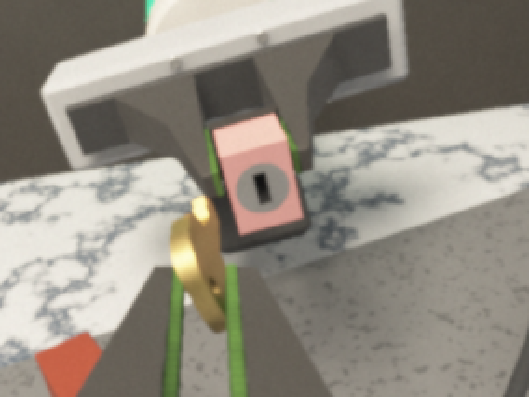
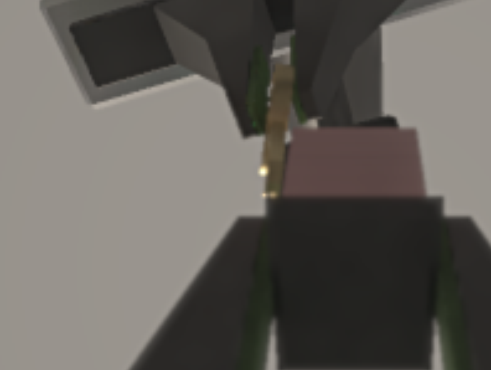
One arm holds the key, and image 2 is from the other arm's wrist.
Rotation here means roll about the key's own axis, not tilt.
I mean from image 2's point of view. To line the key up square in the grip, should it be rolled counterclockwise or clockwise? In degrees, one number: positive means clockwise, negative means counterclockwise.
-27
